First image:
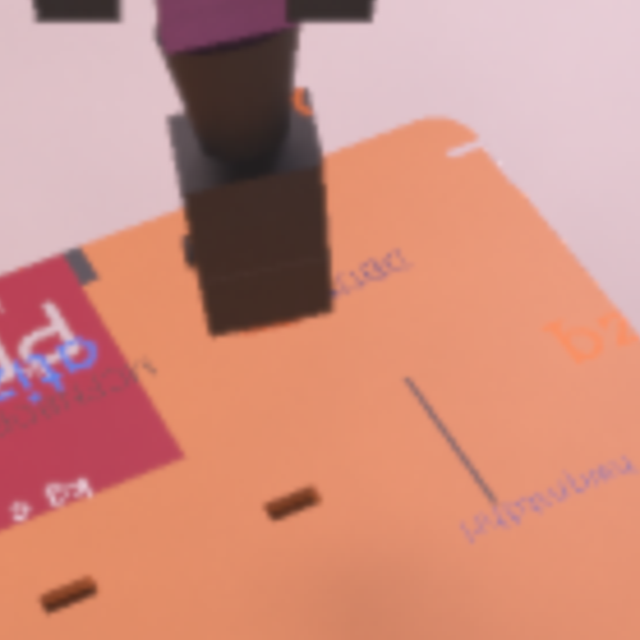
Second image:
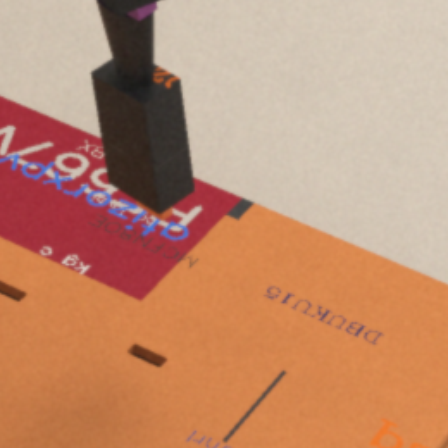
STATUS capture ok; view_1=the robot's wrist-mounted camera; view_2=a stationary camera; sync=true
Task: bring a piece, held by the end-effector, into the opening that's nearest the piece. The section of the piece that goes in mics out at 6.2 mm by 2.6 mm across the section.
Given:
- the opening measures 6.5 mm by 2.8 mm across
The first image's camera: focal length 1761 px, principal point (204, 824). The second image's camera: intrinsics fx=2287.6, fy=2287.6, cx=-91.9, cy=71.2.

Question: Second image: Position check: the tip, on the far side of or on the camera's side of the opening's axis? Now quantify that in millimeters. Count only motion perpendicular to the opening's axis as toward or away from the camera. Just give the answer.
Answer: 2 mm to the far side
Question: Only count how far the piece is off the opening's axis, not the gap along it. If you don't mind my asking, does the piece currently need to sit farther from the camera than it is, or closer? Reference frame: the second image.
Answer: closer
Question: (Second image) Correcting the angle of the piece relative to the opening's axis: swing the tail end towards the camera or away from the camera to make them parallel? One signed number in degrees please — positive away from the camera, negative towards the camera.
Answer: 5
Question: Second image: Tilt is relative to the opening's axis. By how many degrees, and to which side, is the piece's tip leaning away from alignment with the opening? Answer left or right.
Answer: 12 degrees, right
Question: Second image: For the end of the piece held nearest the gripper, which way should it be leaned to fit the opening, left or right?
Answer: right
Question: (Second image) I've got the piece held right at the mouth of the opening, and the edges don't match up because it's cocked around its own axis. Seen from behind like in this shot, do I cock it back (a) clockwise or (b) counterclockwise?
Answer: b
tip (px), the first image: (269, 318)
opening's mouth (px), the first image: (292, 503)
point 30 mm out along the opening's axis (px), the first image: (292, 307)
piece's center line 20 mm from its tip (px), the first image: (251, 191)
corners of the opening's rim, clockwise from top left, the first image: (261, 505), (312, 484), (324, 501), (272, 523)
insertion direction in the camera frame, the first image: [0.05, 0.48, 0.88]
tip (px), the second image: (154, 209)
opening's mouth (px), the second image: (147, 355)
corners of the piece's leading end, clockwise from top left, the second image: (135, 205), (147, 197), (174, 213), (162, 222)
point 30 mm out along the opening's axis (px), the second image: (165, 211)
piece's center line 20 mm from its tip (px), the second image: (140, 111)
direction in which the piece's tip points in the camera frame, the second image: [0.17, 0.79, 0.59]
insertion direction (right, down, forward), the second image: [-0.04, 0.83, 0.56]
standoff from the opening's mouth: 29 mm
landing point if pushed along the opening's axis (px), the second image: (137, 348)
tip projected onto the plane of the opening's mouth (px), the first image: (272, 506)
